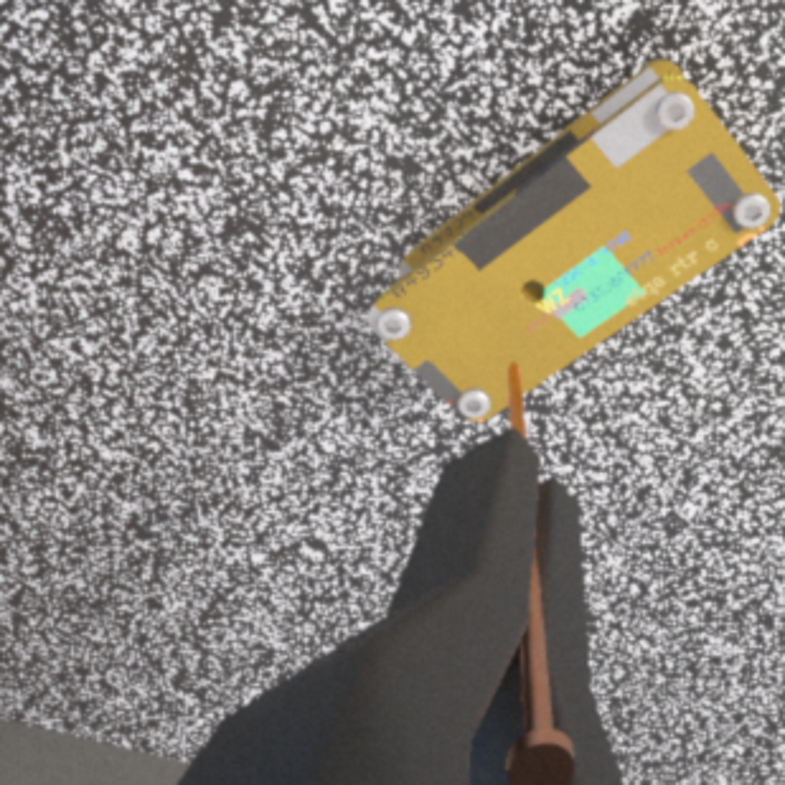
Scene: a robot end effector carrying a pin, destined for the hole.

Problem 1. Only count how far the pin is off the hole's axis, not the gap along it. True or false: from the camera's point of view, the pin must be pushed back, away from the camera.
False

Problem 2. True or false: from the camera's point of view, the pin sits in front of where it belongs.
False

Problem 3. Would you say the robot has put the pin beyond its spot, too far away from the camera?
Yes

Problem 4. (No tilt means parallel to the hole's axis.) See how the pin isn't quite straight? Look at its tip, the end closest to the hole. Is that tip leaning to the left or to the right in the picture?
Left

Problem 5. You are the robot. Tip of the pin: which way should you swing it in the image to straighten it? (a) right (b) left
a

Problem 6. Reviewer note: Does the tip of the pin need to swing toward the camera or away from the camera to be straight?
The tip needs to swing 8° toward the camera.

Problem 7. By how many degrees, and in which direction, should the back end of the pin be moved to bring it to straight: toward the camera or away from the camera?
8°, away from the camera

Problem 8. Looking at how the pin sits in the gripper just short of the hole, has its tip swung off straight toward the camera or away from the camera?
Its tip has swung 8° away from the camera.

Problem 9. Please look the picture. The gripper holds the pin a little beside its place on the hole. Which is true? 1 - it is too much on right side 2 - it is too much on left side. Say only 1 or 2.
2
